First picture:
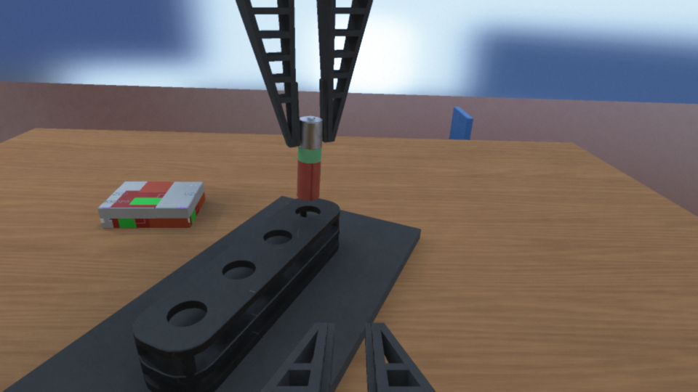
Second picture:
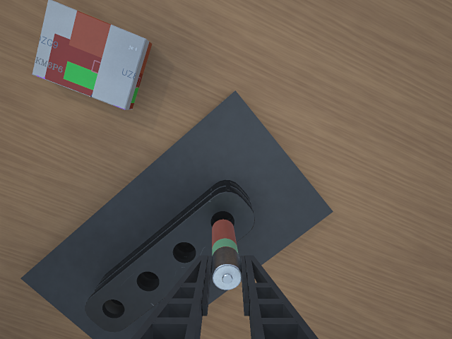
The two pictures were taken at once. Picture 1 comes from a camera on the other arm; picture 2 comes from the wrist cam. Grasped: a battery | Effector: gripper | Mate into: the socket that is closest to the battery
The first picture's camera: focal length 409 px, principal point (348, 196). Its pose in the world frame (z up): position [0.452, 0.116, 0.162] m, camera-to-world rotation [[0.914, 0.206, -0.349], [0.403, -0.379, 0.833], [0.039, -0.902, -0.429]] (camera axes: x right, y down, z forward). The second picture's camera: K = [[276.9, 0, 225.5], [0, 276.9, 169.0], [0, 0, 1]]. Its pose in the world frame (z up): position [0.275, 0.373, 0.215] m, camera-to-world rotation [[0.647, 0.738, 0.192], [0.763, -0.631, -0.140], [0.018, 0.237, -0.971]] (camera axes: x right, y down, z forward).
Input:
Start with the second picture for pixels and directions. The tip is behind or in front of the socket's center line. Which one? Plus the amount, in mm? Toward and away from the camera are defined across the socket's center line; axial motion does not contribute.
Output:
0.0 mm
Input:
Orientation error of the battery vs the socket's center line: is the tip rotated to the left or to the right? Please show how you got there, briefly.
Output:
Tip at (222, 229)
50 mm back along its center line: (227, 277)
If it were straight, that would be at (223, 276)
The difference has a component of 3.6 px to the right
At about 2.1 px/mm, that's 3.6 / 2.1 = 1.7 mm
Its tail end leans asin(1.7 / 50) = 2° that way, so its tip points to the left
So: Left
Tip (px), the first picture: (308, 196)
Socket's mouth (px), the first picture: (308, 211)
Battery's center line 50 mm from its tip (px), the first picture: (311, 119)
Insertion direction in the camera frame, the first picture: [-0.04, 0.90, 0.43]
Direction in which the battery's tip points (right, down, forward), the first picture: [-0.08, 0.90, 0.43]
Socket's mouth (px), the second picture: (222, 222)
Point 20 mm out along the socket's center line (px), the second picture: (222, 235)
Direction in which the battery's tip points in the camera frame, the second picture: [-0.05, -0.25, 0.97]
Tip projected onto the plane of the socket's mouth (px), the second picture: (222, 222)
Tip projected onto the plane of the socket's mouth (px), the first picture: (308, 211)
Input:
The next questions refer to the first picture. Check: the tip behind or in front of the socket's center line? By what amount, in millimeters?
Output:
Behind, 0.1 mm
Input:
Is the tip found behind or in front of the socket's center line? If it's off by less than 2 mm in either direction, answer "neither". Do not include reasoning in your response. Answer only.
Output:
neither
